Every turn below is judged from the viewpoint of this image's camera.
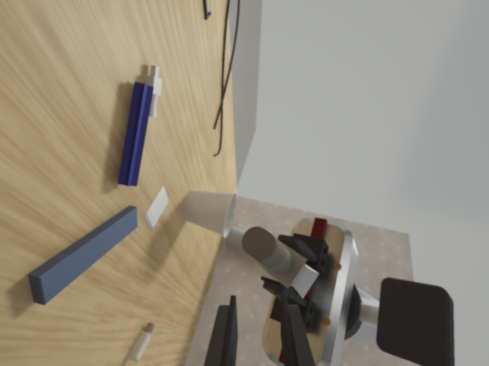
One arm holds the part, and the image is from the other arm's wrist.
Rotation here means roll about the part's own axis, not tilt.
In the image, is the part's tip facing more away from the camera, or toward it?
Toward

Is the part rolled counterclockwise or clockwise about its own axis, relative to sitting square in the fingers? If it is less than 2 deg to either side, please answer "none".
Clockwise
